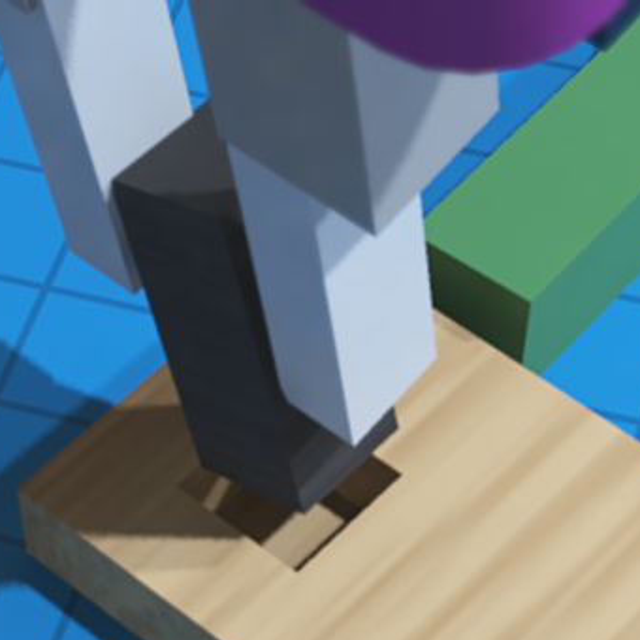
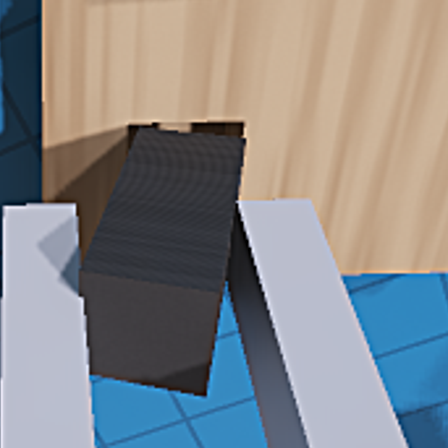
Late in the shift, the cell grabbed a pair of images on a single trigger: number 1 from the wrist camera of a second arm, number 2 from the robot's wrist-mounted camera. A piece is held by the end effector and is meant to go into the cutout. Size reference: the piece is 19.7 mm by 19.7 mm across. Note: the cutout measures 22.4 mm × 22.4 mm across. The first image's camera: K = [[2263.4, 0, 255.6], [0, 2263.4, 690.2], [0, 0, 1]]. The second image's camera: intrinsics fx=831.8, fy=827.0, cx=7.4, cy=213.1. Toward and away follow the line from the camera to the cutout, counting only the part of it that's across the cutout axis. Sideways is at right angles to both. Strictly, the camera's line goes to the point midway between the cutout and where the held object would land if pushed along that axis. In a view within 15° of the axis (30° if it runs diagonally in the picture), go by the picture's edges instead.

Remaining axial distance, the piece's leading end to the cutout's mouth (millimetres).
5.5 mm

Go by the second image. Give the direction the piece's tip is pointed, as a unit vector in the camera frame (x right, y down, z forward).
[0.31, -0.51, 0.80]

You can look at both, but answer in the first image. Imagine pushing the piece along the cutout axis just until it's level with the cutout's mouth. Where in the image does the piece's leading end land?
[299, 472]

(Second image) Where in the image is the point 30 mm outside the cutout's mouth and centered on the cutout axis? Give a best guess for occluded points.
[210, 260]

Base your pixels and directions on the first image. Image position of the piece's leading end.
[299, 448]

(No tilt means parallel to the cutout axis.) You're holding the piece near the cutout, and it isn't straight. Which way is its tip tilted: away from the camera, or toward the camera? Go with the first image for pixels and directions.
toward

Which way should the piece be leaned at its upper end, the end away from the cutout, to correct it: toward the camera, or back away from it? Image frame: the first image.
Toward the camera

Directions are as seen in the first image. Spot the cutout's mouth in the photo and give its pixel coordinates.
[289, 480]

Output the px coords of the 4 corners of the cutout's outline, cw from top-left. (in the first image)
[176, 485], [282, 391], [403, 474], [297, 573]

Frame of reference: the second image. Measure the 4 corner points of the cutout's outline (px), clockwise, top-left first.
[127, 123], [245, 120], [232, 218], [123, 220]

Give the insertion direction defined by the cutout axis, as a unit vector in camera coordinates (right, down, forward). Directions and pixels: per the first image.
[0.01, 0.53, 0.85]

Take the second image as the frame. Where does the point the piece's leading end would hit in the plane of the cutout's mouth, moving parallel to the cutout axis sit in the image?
[183, 164]

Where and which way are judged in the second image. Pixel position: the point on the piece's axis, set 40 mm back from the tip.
[153, 302]

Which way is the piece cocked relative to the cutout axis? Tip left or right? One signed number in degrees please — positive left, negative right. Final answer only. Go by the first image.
-12.7

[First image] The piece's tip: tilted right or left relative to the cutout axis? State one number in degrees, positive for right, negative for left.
12.7

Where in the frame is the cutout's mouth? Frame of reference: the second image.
[181, 172]

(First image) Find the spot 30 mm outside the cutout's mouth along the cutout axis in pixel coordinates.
[290, 337]

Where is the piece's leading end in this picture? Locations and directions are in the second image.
[187, 178]

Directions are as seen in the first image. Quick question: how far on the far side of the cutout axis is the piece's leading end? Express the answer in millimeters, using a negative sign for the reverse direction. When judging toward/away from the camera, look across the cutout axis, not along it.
1.4

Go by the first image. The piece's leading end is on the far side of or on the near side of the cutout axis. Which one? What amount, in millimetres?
far side, 1.4 mm
